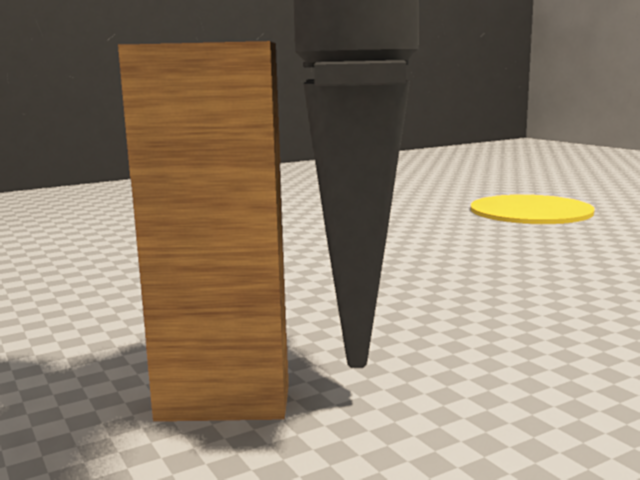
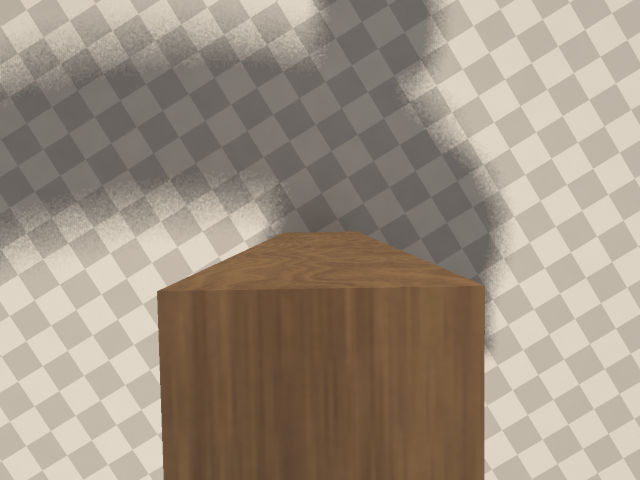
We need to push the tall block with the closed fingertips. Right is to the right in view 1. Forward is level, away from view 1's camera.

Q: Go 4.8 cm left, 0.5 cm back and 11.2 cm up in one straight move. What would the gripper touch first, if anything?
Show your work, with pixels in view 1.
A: Path of the gripper's tip: (356, 362) to (199, 38)
Height above the table: 1.5 cm to 12.7 cm
After 3.0 cm, a finger hits the tall block at (275, 43).
Answer: The tall block
